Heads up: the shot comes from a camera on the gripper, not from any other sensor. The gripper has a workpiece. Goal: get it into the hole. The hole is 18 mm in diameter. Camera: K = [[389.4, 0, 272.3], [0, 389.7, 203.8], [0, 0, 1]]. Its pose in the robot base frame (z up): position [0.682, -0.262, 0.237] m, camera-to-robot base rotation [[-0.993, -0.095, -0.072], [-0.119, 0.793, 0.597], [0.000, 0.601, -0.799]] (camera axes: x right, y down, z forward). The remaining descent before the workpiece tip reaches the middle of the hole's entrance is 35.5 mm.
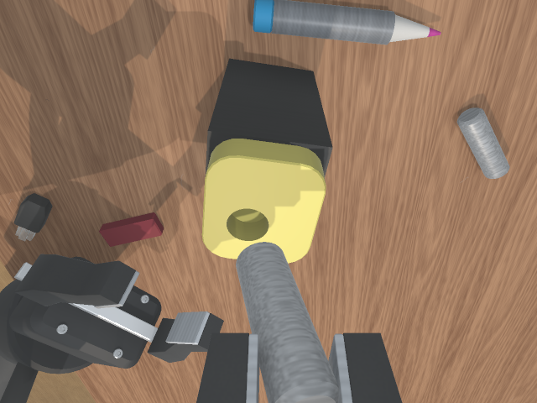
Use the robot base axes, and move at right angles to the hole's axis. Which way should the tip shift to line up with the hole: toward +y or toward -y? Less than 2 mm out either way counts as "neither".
+y
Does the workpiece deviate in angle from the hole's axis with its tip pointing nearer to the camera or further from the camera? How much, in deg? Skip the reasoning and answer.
6° further
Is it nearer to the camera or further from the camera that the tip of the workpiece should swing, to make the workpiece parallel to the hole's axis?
Nearer
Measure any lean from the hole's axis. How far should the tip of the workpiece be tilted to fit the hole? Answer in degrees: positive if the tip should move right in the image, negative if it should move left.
+13°
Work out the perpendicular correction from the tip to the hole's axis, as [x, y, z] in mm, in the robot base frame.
[4.3, 16.4, 0.0]
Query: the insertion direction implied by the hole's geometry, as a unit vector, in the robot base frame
[0.00, 0.00, -1.00]
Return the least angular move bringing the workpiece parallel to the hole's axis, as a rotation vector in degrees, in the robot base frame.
[-7, 13, 0]
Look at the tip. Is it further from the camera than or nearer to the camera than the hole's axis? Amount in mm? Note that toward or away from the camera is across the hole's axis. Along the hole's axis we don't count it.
16.2 mm nearer
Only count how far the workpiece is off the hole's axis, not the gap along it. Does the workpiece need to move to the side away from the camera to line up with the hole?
Yes
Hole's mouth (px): (247, 225)
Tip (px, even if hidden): (259, 258)
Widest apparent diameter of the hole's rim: 42 px
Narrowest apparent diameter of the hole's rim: 32 px
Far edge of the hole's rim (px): (246, 241)
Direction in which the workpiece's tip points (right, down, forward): [-0.23, -0.51, 0.83]
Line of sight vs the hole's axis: 40°
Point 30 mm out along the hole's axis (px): (243, 278)
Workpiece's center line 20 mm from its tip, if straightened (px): (257, 307)
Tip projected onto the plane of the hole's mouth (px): (261, 195)
